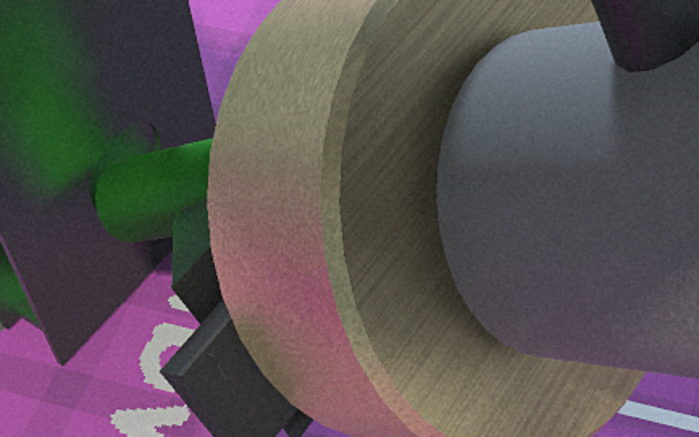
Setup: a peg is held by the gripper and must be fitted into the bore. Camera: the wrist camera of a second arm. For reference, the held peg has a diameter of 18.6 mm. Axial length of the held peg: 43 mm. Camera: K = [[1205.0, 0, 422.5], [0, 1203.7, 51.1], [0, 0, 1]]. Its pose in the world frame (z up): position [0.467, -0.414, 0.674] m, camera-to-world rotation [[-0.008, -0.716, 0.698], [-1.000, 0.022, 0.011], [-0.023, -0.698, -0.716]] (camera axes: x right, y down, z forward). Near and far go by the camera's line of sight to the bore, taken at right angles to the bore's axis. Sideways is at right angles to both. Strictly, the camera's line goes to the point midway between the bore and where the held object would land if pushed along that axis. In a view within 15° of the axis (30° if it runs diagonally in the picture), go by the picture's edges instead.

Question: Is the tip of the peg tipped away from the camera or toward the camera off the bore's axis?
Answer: away
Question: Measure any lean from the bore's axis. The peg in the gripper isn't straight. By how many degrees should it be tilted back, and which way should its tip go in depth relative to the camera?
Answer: 23°, tip toward the camera
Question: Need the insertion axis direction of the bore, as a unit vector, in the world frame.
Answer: [0.55, 0.83, 0.00]
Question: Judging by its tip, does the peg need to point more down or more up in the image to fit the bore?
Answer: up
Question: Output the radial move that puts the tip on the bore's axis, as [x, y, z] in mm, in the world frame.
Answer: [5.1, -3.4, 0.5]
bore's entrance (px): (126, 168)
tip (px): (129, 200)
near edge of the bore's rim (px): (101, 153)
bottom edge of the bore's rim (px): (99, 211)
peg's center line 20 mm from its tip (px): (194, 187)
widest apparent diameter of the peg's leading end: 85 px
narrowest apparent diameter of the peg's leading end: 65 px
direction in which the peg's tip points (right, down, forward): [-0.81, 0.20, 0.54]
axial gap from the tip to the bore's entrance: 6 mm
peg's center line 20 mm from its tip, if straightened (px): (199, 240)
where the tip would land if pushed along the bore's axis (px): (107, 188)
